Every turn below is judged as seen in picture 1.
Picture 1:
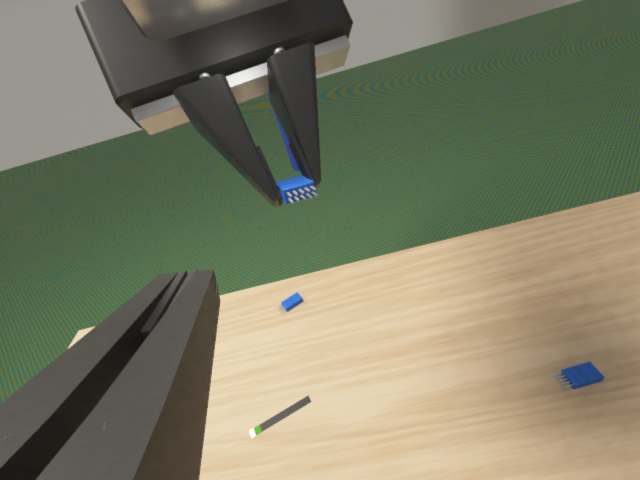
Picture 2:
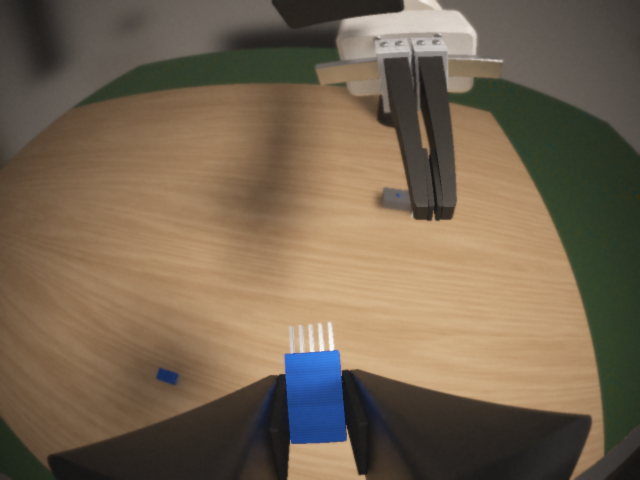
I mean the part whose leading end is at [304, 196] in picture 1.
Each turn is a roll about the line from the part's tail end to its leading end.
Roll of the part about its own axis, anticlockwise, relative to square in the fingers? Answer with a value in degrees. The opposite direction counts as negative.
-7
